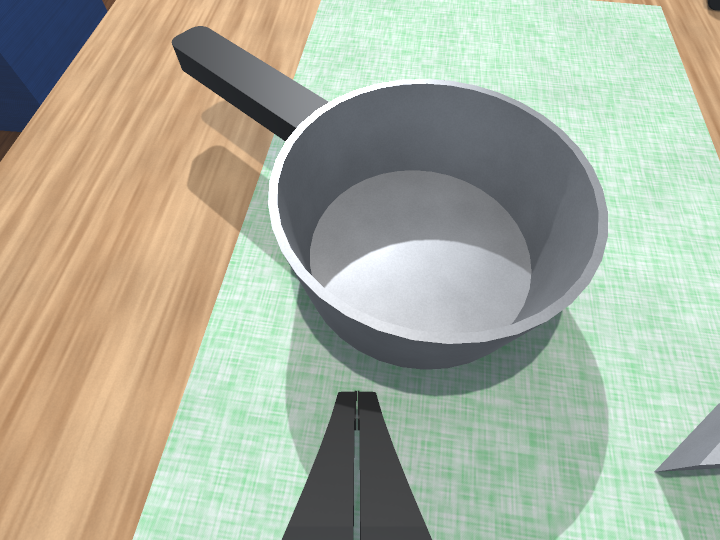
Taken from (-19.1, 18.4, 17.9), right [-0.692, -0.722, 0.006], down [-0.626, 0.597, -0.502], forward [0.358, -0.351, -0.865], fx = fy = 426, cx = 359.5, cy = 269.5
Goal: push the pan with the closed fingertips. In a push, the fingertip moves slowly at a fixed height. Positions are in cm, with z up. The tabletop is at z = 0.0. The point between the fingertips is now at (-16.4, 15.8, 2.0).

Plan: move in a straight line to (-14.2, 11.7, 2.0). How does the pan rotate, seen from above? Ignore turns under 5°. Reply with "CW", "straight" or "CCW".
straight

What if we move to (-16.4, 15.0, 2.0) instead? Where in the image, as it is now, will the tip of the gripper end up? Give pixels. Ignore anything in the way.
(371, 382)

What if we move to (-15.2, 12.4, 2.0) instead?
(397, 316)
